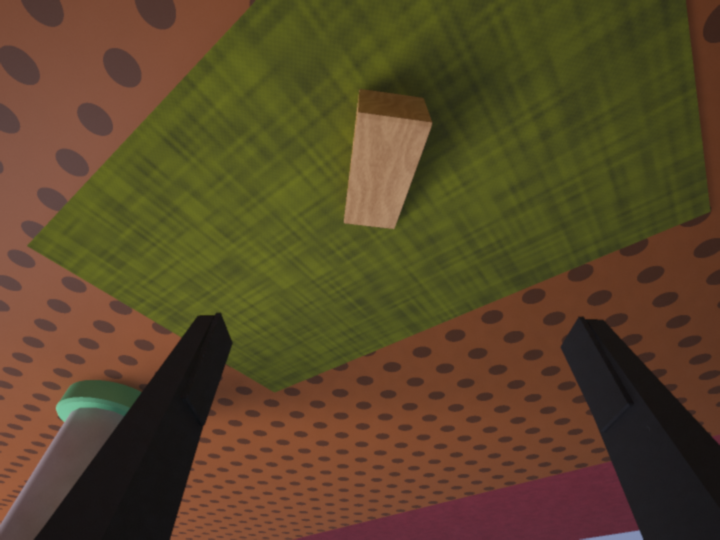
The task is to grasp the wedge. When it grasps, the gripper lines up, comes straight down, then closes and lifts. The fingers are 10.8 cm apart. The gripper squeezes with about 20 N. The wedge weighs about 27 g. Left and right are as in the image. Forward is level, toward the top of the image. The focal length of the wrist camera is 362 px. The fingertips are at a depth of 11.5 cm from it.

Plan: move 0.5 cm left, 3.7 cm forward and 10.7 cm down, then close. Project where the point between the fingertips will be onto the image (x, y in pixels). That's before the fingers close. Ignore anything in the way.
(379, 98)

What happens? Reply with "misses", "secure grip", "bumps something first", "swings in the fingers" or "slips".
secure grip
